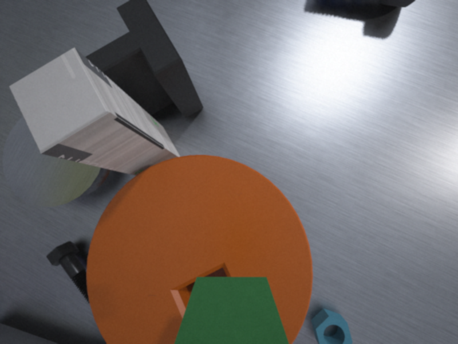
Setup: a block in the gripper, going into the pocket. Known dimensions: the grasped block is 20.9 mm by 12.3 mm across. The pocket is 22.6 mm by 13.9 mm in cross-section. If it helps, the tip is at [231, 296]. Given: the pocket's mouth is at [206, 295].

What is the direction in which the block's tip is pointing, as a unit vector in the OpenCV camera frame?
[0.00, 0.00, 1.00]

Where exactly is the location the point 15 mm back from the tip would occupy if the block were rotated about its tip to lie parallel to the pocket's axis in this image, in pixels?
[227, 325]

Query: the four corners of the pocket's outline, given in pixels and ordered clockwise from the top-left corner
[176, 292], [222, 268], [236, 299], [189, 323]

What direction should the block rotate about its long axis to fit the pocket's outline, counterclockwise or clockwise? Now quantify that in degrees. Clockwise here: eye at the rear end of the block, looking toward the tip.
counterclockwise, 27°

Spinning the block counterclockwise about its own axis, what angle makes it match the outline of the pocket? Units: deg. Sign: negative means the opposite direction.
27

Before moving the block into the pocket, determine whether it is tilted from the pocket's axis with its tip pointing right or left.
left

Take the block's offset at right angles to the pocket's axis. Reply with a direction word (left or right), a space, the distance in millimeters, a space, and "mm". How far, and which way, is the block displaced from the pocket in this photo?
right 8.7 mm

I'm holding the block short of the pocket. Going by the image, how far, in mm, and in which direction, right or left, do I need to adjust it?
8.7 mm, left

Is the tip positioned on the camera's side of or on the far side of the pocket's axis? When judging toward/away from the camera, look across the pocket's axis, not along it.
camera's side

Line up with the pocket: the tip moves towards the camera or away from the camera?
away

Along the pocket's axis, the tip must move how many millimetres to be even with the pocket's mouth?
29.7 mm

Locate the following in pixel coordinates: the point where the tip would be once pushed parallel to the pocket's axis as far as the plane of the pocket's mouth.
[235, 267]

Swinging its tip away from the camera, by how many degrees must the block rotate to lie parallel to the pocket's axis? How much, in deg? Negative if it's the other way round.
6

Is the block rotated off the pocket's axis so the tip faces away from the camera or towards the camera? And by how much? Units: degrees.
towards, 6°

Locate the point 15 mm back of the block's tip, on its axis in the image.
[231, 333]

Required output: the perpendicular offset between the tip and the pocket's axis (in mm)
17.6 mm
